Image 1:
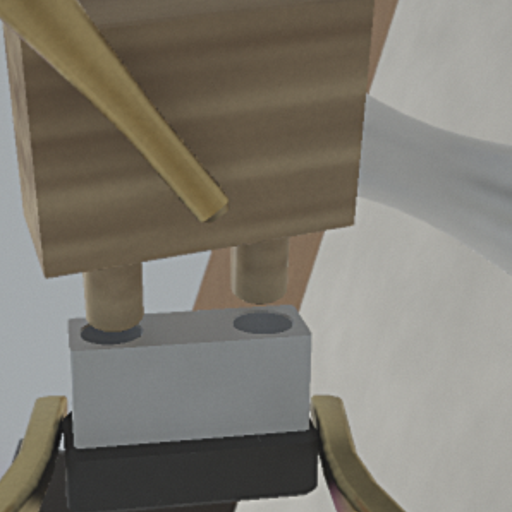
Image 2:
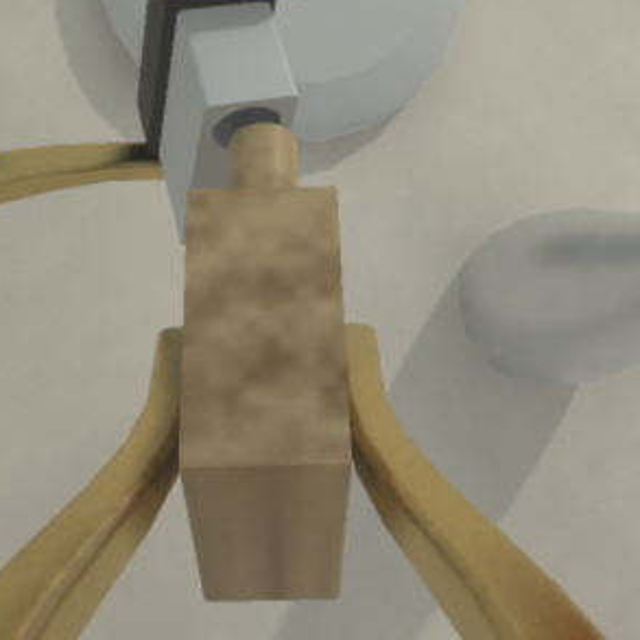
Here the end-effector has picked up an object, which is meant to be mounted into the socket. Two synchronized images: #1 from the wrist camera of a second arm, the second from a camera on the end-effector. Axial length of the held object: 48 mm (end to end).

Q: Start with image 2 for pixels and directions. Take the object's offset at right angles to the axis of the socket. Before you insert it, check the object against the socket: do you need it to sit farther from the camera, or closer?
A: Closer
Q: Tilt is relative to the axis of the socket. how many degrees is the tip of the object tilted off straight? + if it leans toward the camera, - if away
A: -6°
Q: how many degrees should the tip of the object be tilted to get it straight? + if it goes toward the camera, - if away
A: +6°
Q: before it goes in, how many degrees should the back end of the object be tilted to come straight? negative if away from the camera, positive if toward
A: -6°
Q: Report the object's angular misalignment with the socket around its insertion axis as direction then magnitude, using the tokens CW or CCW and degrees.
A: CCW 9
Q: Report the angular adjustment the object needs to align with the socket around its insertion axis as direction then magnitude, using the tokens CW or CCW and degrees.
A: CW 9
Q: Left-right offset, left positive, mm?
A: -3.3 mm
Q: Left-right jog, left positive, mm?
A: 3.3 mm
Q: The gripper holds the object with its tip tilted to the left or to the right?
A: The tip is tilted to the right.
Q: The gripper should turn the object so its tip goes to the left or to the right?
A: So the tip goes to the left.
